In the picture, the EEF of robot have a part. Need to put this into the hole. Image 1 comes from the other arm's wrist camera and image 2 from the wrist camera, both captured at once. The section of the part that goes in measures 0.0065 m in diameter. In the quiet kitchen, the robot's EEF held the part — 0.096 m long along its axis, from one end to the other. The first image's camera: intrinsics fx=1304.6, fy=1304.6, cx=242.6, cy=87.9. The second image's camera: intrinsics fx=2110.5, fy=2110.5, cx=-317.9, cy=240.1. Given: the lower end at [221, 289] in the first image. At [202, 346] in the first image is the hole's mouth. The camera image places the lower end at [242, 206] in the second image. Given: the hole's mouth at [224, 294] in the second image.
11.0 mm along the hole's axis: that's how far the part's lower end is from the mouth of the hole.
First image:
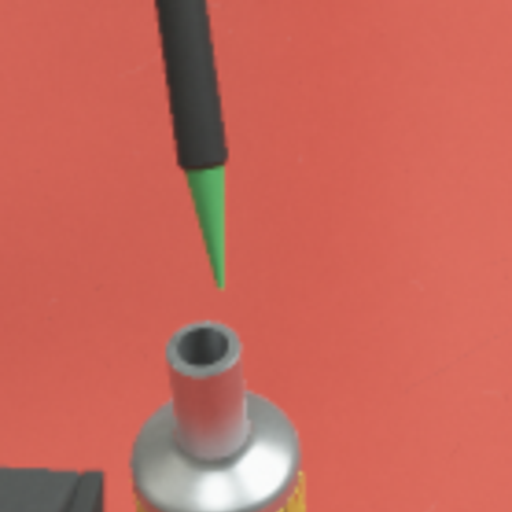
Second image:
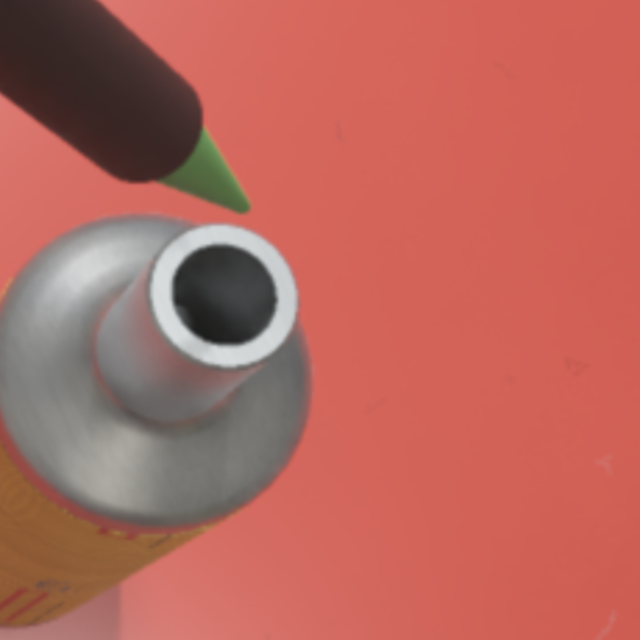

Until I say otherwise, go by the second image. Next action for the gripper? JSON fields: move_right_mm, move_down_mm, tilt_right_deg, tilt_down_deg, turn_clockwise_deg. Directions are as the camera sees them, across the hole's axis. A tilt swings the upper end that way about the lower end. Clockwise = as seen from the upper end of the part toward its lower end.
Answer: {"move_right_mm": 1.1, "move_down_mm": 4.1, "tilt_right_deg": 33, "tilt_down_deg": 1, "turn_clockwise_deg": 0}
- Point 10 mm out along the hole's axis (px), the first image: [197, 302]
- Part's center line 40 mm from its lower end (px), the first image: [186, 42]
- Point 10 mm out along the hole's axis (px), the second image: [257, 261]
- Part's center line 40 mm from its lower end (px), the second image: [29, 30]
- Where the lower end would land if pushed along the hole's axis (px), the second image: [207, 246]
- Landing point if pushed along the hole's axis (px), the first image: [225, 337]

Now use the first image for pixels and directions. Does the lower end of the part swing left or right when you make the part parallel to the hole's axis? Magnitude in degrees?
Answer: Left, 2 degrees

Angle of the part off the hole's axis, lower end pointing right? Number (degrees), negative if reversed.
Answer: 2

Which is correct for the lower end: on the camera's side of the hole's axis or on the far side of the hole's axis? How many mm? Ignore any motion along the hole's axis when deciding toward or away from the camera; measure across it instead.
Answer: Far side, 1.5 mm
